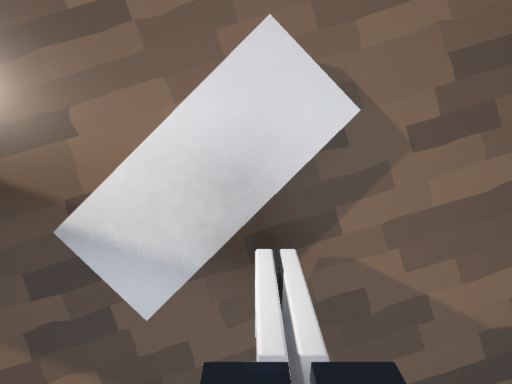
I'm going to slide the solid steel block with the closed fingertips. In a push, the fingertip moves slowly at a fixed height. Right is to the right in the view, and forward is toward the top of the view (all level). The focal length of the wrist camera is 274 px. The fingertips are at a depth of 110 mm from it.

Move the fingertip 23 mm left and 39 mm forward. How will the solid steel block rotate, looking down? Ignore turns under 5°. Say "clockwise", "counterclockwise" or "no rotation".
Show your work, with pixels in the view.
The push goes from [274, 272] to [215, 175].
In the view, it goes mostly up.
The center of mass is at [211, 172].
The push's line passes through the center of mass.
Pushing up, through the center of mass, slides it with almost no turn.
Answer: no rotation
